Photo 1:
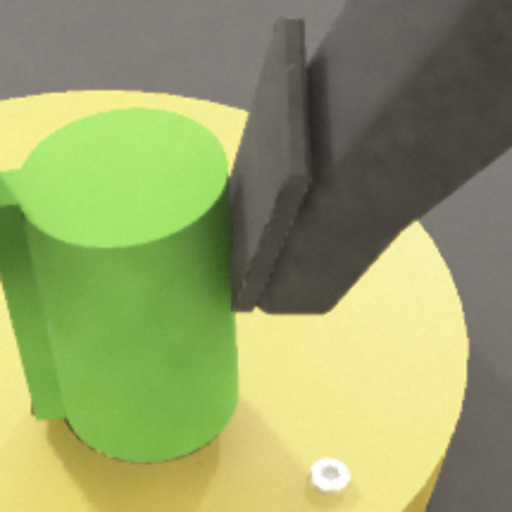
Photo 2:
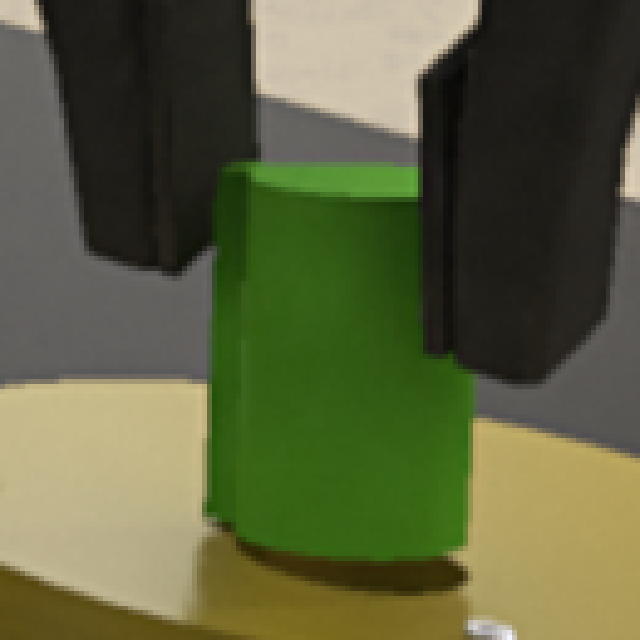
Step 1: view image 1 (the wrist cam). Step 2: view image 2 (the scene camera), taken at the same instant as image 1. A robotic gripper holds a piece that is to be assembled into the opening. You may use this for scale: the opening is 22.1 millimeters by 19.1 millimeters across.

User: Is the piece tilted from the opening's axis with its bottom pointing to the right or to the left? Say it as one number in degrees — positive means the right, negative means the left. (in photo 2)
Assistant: 6
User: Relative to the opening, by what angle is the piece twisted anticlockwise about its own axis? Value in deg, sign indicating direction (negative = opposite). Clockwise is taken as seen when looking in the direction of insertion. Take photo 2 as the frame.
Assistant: 0
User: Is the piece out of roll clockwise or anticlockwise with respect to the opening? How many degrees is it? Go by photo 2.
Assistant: 0 degrees
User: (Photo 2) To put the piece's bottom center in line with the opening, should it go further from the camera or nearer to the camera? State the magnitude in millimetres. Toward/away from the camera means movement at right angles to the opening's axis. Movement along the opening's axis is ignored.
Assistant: 2 mm further
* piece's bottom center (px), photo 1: (151, 392)
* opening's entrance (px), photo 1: (145, 394)
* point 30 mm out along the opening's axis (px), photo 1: (152, 176)
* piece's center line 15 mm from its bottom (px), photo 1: (137, 291)
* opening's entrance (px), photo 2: (351, 558)
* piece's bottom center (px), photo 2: (350, 535)
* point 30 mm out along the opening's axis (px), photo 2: (404, 205)
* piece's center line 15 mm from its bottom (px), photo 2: (359, 355)
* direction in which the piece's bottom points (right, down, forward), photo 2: [-0.02, 0.99, 0.14]
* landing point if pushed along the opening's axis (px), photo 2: (346, 563)
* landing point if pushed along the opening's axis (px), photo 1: (150, 407)
